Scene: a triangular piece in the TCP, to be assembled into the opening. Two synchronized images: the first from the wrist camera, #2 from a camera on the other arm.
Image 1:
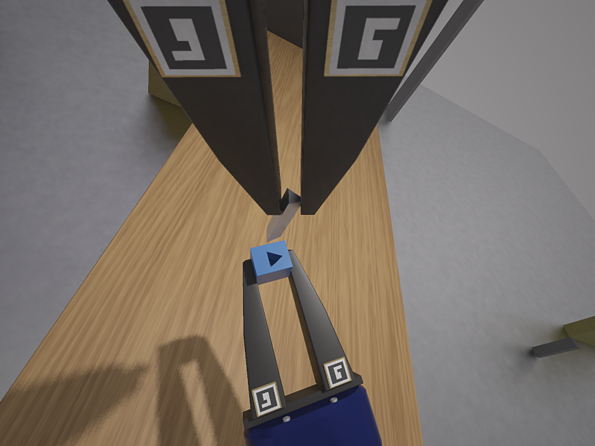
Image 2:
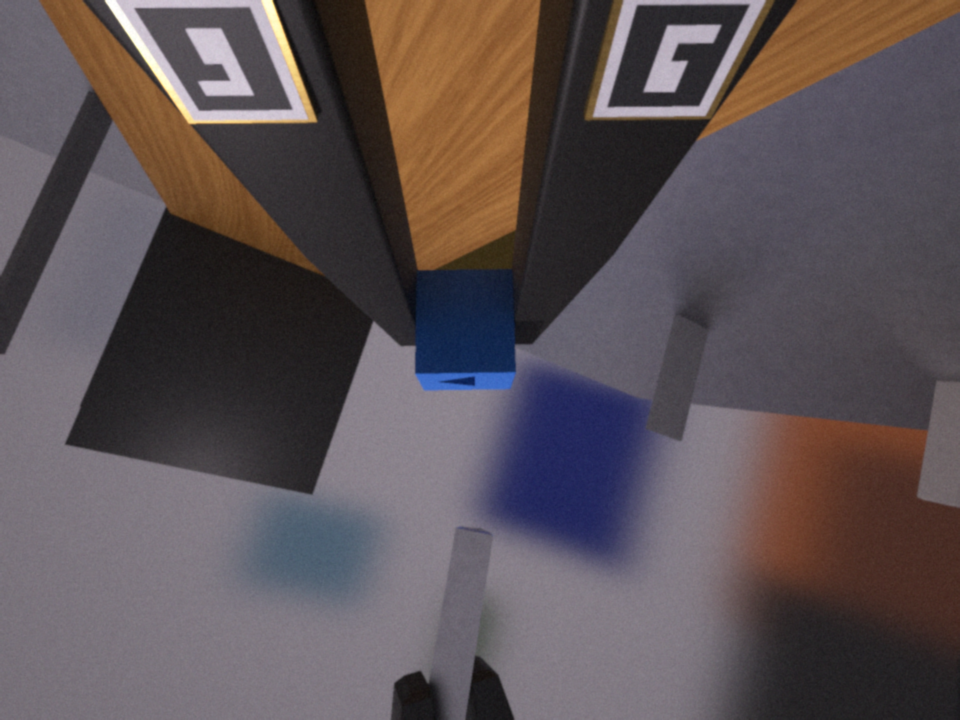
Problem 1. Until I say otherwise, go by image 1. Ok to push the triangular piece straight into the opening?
Not yet. Swing the triangular piece's tail end 10° to the left and 5° nearer to the camera, pivoting on its tip. Turn it 17° anticlockwise, as seen from its tail end. Shift the triangular piece 4 mm to the right. Then guide it straight in.
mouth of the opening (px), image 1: (273, 258)
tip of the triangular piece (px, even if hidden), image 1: (271, 235)
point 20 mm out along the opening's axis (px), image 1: (275, 249)
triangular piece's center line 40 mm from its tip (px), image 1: (289, 203)
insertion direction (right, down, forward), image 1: [-0.15, 0.42, 0.89]
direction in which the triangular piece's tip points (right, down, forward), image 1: [-0.32, 0.45, 0.83]
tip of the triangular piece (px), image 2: (477, 529)
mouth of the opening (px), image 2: (462, 381)
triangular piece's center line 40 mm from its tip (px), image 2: (450, 694)
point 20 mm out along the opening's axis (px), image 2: (462, 450)
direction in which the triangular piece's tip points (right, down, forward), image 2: [0.17, -0.95, 0.27]
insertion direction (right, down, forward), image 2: [-0.02, -0.96, 0.27]
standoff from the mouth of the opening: 41 mm
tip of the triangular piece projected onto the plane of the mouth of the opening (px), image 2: (475, 383)
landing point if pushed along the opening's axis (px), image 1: (267, 256)
